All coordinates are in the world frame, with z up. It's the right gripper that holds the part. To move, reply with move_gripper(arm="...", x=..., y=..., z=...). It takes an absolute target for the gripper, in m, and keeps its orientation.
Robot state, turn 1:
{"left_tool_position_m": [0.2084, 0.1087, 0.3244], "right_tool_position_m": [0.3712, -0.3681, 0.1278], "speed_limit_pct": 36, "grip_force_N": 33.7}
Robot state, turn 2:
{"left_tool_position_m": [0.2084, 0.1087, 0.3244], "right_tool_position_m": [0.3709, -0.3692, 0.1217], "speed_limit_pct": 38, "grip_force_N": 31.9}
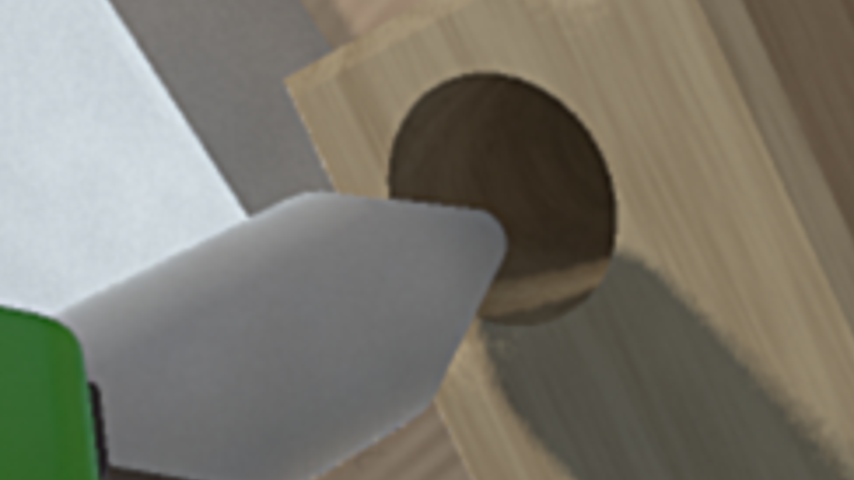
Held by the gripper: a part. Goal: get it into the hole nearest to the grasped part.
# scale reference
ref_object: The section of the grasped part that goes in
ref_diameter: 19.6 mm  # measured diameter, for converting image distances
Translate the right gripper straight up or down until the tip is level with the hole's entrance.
move_gripper(arm="right", x=0.3709, y=-0.3692, z=0.1214)
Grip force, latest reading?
31.9 N
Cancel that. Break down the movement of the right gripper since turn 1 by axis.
[-0.0003, -0.0011, -0.0061]
